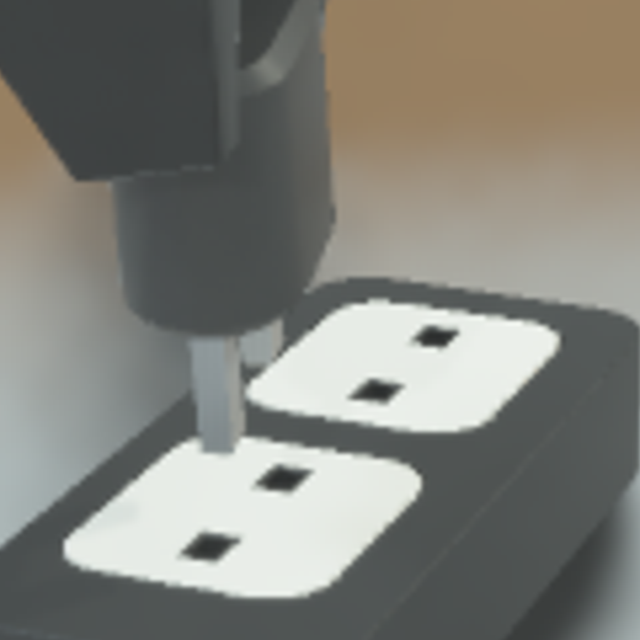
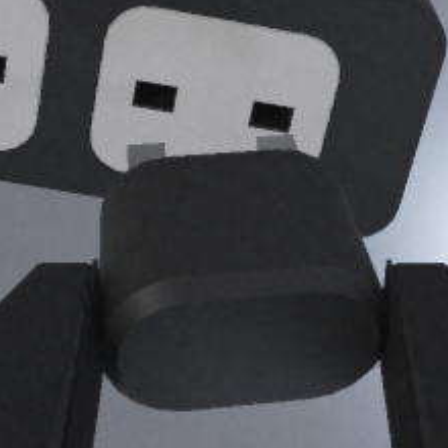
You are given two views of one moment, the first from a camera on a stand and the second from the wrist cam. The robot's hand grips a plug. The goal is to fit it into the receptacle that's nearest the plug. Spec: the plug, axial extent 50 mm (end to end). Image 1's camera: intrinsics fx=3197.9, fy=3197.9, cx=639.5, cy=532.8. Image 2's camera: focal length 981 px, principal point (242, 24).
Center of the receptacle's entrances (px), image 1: (247, 511)
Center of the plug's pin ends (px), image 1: (244, 398)
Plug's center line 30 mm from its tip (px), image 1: (224, 176)
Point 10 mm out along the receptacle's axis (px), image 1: (245, 437)
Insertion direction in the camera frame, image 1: [-0.03, 0.91, 0.42]
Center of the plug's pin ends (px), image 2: (210, 148)
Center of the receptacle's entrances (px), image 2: (213, 107)
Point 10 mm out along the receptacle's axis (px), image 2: (211, 132)
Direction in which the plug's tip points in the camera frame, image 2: [-0.13, -0.40, 0.91]
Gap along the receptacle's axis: 1.53 cm
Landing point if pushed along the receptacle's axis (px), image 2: (212, 107)
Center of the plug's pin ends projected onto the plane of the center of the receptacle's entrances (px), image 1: (246, 511)
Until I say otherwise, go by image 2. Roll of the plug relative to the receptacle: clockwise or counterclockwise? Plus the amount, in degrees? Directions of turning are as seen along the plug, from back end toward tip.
Counterclockwise, 11.2 deg
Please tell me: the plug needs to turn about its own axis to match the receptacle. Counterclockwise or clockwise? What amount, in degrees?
Clockwise, 11.2 deg
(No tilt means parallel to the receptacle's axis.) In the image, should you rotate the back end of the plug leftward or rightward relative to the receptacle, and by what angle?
Leftward, 7.6°
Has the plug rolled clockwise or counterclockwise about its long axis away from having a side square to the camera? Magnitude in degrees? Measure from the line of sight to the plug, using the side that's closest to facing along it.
Clockwise, 8.9 deg
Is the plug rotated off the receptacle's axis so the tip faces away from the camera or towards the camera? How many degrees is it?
Towards, 1.0 deg
